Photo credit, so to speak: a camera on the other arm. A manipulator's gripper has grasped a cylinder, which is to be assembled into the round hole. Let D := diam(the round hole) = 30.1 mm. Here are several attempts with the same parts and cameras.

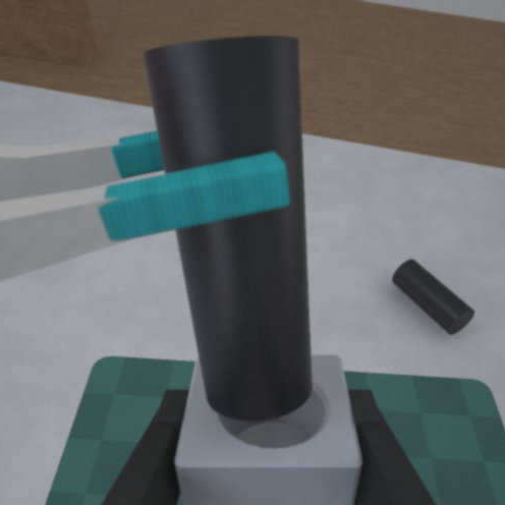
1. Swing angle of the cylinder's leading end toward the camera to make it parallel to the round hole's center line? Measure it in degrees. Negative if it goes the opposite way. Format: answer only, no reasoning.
-7.9

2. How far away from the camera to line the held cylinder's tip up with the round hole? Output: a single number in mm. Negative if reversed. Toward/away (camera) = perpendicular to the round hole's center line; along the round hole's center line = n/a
0.7
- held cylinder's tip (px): (259, 388)

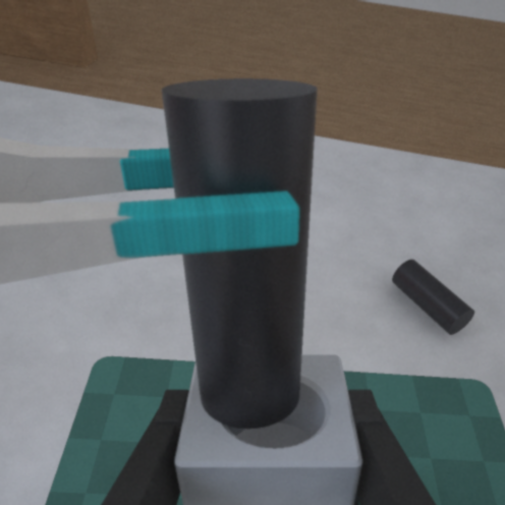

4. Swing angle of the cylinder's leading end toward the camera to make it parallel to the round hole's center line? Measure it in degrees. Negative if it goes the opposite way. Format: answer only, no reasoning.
0.0

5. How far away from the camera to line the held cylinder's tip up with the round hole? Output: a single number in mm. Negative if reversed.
-5.6
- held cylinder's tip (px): (250, 392)

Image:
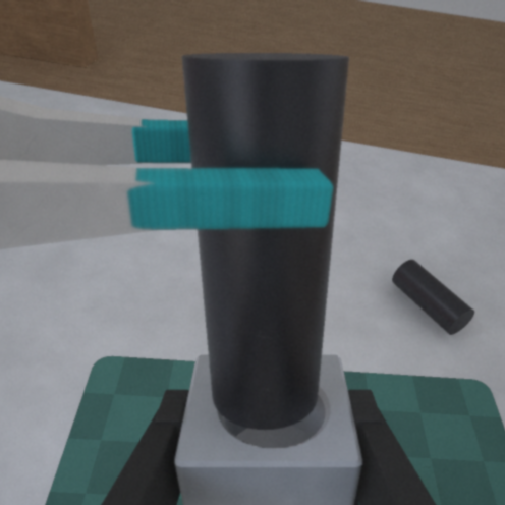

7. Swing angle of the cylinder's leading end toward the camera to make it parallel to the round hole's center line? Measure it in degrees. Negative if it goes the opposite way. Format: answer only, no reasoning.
-1.9

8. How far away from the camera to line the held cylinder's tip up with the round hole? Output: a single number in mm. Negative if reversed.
0.5
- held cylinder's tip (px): (265, 392)

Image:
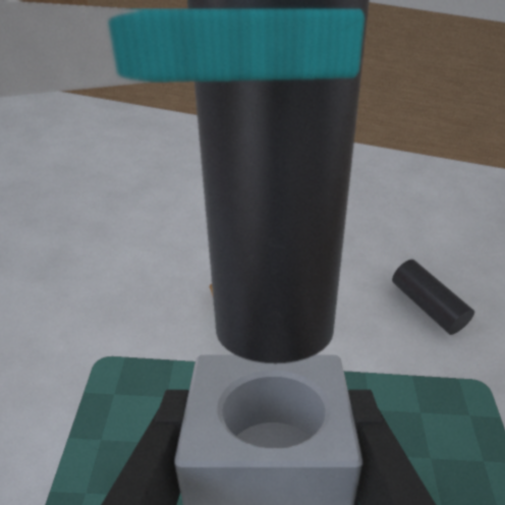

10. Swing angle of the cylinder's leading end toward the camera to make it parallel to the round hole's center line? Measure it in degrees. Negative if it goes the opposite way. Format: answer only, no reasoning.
0.0

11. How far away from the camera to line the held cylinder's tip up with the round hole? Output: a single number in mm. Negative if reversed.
0.0
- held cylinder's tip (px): (274, 327)
